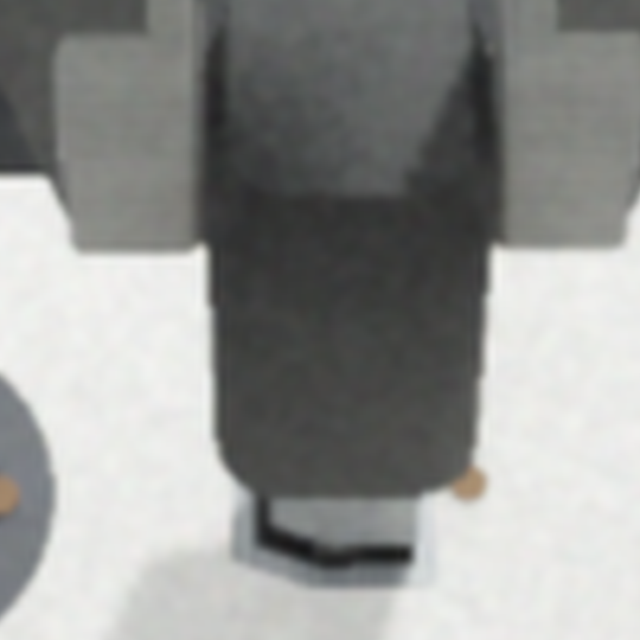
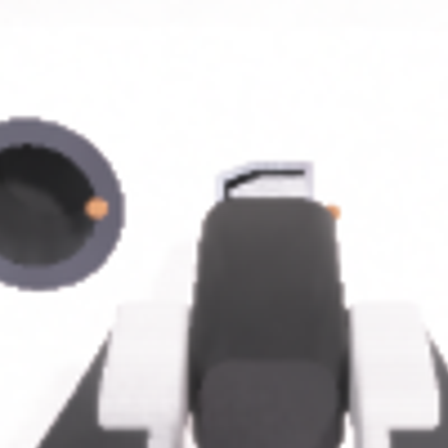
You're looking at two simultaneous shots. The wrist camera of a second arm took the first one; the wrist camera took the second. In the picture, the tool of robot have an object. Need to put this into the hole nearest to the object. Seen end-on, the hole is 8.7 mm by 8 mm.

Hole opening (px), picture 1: (333, 488)
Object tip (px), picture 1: (344, 473)
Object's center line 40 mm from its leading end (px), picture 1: (349, 93)
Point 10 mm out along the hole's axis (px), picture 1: (322, 406)
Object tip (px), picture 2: (268, 214)
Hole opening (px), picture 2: (263, 210)
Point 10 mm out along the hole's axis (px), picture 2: (257, 251)
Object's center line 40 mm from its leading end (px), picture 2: (268, 416)
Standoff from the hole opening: 1 mm
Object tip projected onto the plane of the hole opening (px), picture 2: (269, 208)
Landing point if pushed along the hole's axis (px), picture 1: (345, 484)
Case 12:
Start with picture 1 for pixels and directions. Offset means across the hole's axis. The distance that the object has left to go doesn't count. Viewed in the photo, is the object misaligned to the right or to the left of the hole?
Right
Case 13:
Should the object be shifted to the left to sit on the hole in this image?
Yes
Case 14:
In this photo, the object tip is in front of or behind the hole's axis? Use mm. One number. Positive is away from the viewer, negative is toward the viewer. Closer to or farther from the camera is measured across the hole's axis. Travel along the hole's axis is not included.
0
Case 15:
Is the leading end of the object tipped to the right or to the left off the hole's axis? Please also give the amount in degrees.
Left, 3°
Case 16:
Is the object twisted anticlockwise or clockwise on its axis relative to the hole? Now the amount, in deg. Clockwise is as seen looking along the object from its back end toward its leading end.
0°
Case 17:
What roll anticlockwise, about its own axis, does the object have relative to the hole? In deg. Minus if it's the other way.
0
